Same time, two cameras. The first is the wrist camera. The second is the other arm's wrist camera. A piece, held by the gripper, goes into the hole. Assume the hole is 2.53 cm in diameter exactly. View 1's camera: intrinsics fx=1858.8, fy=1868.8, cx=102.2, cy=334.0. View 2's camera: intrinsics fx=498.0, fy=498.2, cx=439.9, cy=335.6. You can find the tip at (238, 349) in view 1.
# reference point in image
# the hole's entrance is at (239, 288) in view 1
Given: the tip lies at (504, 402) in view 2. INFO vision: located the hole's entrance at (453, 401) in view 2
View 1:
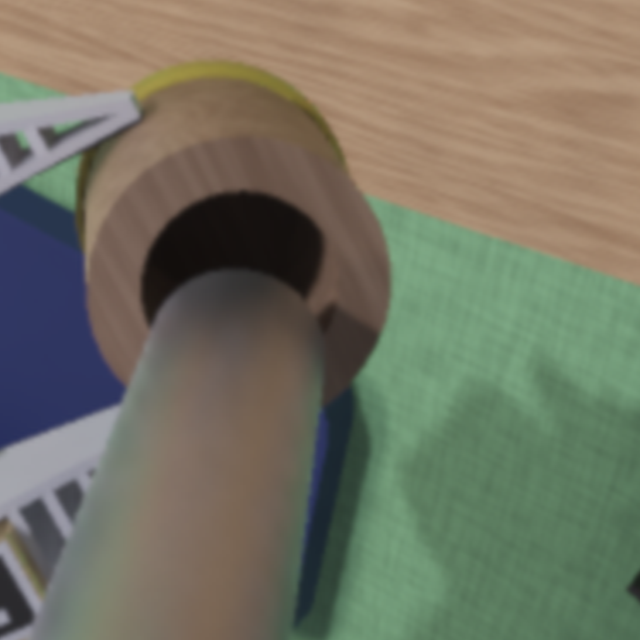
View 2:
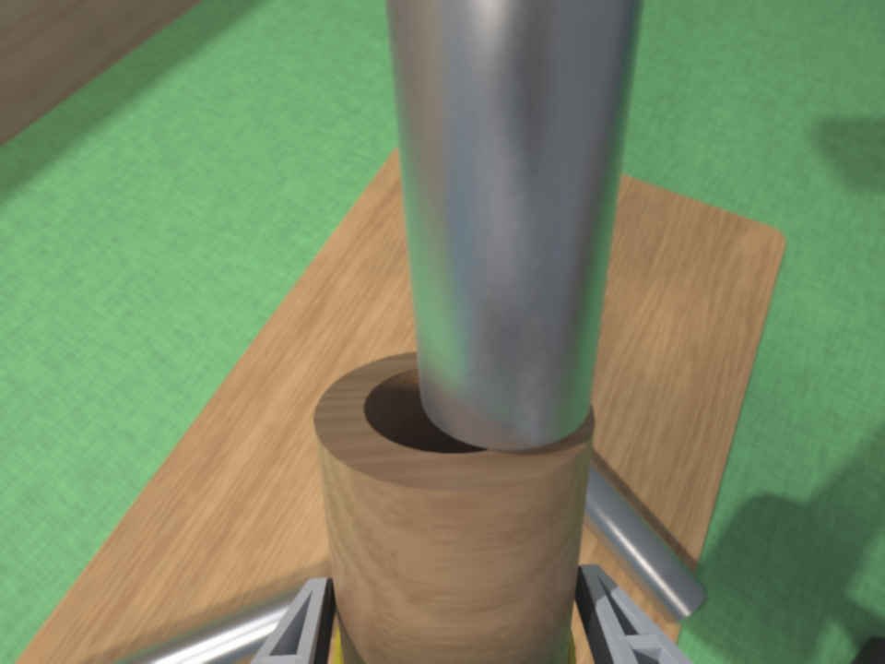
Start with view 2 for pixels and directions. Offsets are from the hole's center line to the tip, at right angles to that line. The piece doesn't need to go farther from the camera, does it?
Yes, it does.
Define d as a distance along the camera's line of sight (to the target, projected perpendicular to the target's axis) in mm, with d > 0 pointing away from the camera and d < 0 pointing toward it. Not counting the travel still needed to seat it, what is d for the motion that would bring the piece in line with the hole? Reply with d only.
2.7
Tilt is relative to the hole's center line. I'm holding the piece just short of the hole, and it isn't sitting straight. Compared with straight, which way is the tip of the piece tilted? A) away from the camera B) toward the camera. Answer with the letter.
A
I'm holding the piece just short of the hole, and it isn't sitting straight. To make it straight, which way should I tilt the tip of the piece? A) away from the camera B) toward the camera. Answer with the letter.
B
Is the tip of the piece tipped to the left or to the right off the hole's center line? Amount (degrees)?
1° right
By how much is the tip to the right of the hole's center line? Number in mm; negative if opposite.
+7.0
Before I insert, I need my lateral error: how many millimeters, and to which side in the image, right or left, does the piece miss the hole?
7.0 mm, right
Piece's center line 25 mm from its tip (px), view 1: (219, 421)
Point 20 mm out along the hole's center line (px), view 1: (254, 334)
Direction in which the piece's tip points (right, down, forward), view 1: [0.15, -0.32, 0.93]
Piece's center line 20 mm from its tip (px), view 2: (506, 264)
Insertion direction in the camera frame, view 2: [0.01, 0.93, 0.37]
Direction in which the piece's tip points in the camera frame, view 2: [0.05, 0.85, 0.52]
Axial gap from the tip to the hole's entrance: 1.7 mm
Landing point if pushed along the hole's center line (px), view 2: (503, 412)
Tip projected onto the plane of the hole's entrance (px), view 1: (237, 345)
